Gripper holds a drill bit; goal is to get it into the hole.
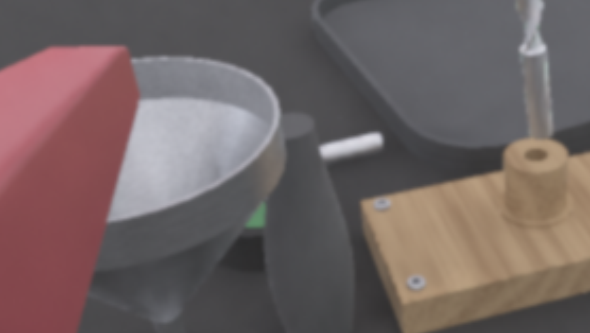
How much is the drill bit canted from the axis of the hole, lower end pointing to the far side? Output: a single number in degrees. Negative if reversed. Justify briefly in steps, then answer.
If it were straight, the drill bit would be seen about 58° from end-on
It's seen about 56° from end-on
Its upper end leans 58 - 56 = 2° to the near side, so its lower end points to the far side
=> 2

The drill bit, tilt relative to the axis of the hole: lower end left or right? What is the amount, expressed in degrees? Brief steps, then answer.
Lower end at (541, 134)
30 mm back along its center line: (532, 42)
If it were straight, that would be at (542, 40)
The difference has a component of 9.6 px left
At about 3.71 px/mm, that's 9.6 / 3.71 = 2.6 mm
Its upper end leans asin(2.6 / 30) = 5° that way, so its lower end points right
=> 5 deg right
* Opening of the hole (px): (536, 154)
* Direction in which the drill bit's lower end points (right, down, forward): [0.11, 0.83, 0.55]
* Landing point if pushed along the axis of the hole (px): (541, 154)
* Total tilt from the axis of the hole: 5 deg
